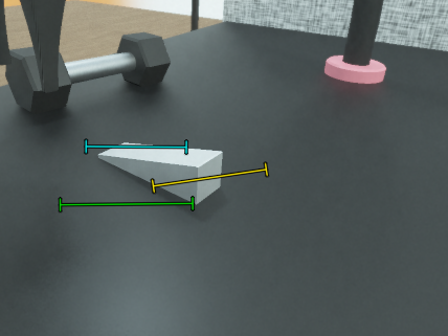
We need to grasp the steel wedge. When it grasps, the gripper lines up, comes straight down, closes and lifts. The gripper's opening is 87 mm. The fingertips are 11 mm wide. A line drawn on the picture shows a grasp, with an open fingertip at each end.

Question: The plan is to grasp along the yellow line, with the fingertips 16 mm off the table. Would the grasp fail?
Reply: Yes
